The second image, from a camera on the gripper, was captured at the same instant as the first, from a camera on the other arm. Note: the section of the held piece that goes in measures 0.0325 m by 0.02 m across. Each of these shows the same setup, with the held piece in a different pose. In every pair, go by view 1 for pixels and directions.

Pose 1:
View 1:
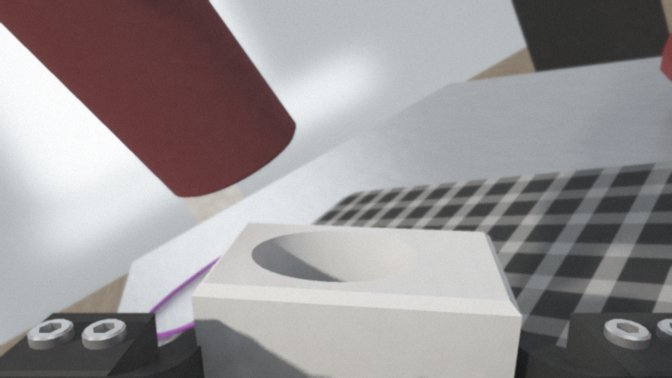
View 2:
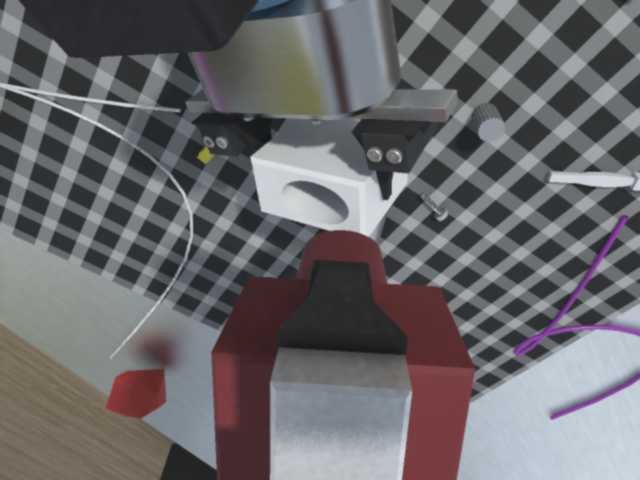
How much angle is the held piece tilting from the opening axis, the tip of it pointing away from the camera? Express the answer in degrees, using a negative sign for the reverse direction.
16
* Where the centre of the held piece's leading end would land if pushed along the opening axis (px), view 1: (241, 233)
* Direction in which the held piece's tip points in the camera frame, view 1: [0.48, 0.67, 0.56]

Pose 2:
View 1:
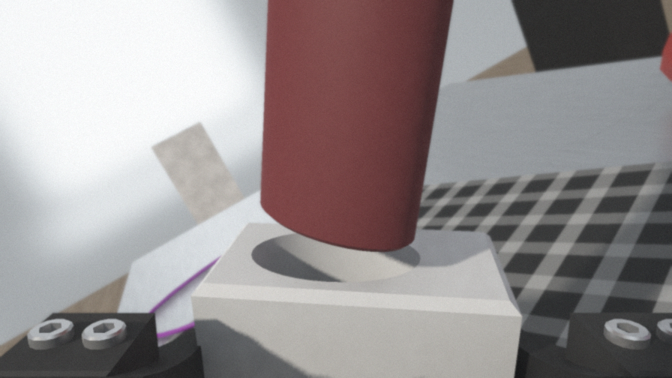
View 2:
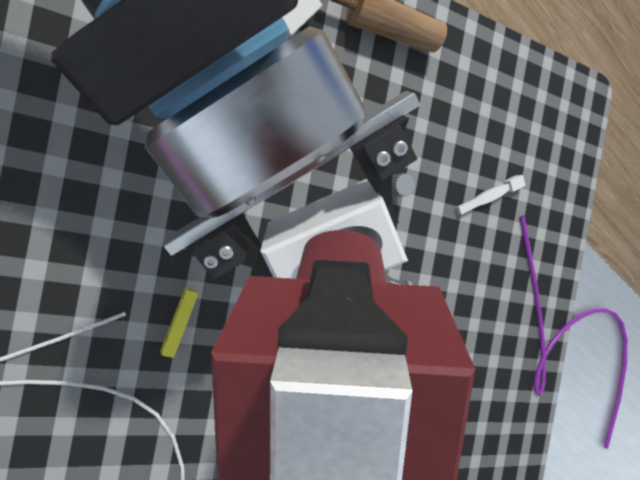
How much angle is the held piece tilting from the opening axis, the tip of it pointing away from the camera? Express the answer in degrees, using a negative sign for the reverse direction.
1
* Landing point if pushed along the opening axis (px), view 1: (333, 263)
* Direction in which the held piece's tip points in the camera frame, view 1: [-0.09, 0.93, 0.35]

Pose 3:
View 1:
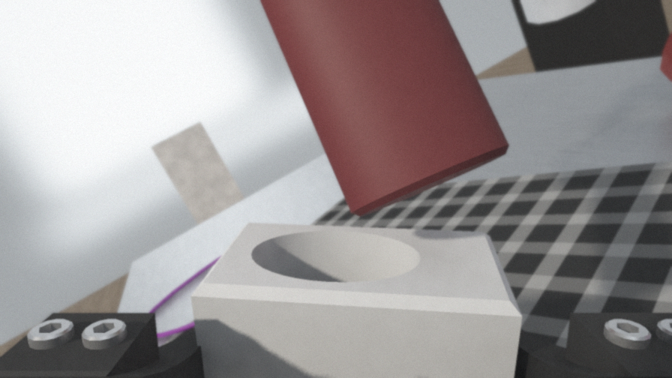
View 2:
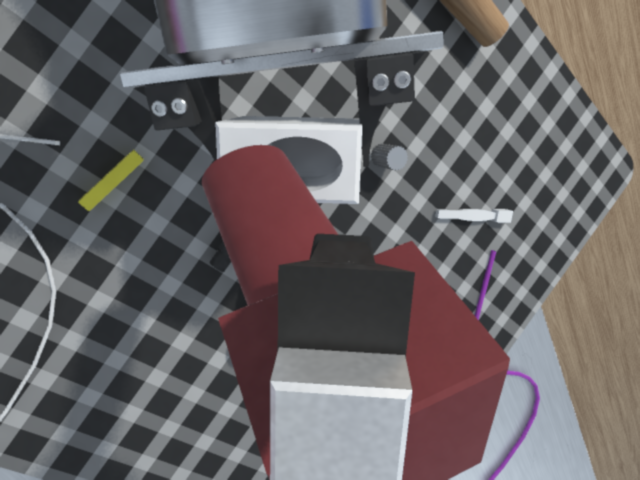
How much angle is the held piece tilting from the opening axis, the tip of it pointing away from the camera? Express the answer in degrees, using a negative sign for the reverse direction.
-25
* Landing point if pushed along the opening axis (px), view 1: (428, 258)
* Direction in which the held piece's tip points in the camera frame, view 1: [0.39, 0.91, -0.12]

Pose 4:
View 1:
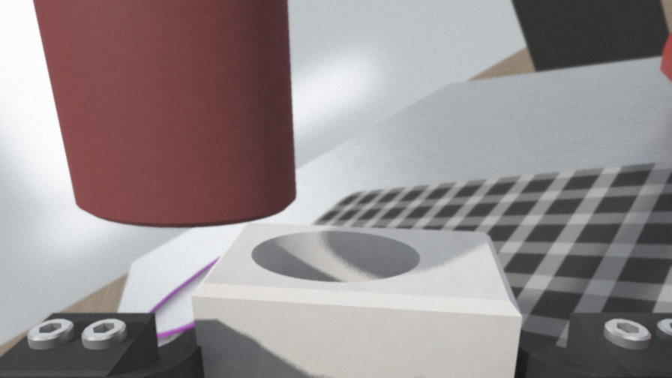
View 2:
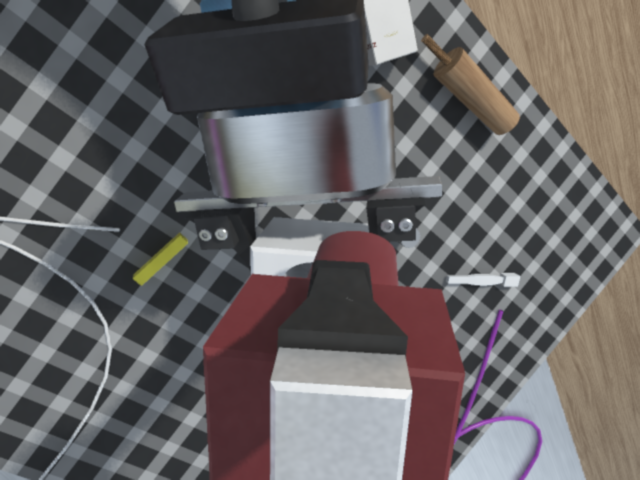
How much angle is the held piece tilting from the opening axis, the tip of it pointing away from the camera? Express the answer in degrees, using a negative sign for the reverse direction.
0
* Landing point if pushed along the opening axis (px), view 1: (202, 319)
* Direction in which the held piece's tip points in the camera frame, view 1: [0.01, 0.94, 0.34]
